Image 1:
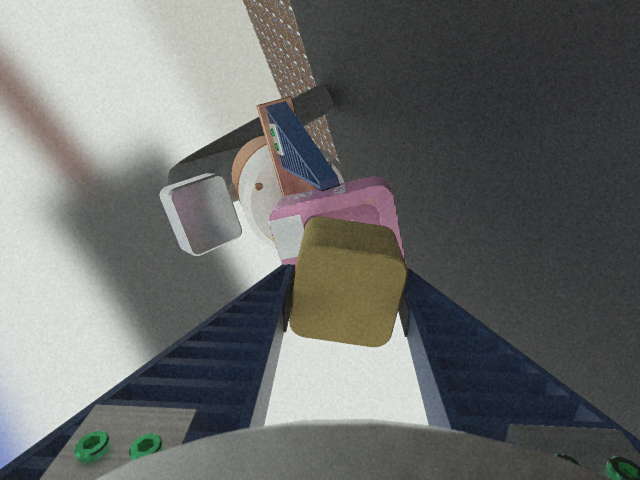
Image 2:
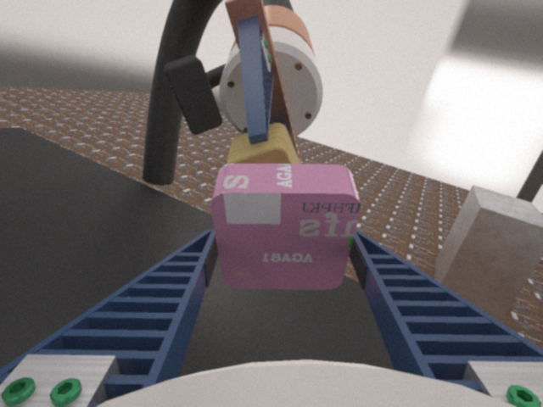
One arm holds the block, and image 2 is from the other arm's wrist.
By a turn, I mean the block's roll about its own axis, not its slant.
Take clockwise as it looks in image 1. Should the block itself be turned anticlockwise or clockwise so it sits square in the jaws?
Anticlockwise
